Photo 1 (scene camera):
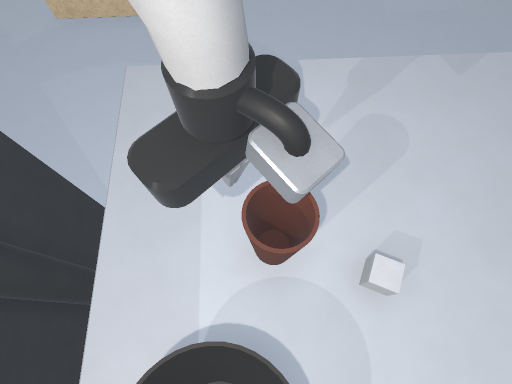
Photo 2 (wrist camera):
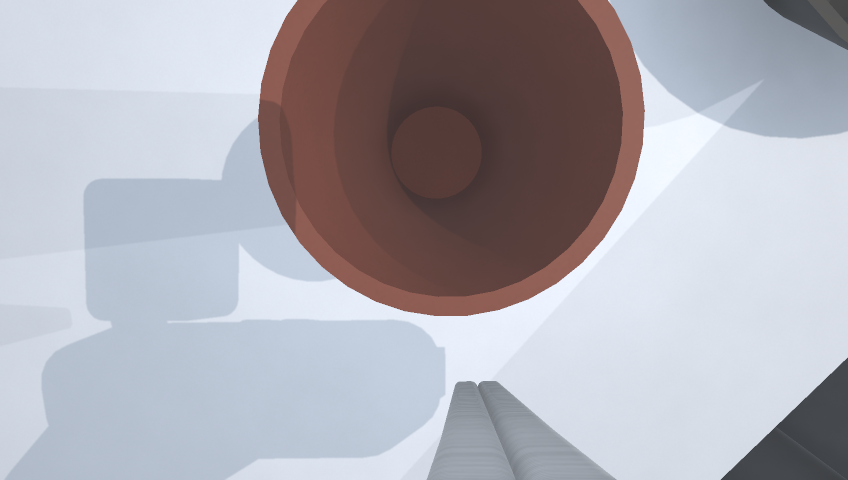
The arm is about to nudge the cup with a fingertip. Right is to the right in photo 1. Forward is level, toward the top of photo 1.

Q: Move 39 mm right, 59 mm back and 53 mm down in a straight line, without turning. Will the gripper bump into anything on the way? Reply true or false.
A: true
